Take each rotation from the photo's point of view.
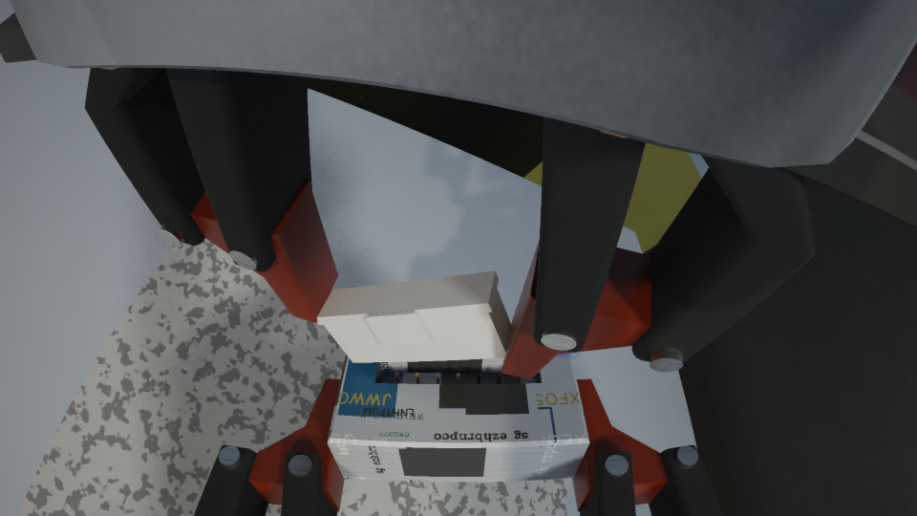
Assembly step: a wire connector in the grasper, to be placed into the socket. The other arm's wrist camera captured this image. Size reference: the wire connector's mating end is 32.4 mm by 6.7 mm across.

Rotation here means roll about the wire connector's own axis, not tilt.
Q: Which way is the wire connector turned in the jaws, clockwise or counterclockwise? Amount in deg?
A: Counterclockwise, 2 deg
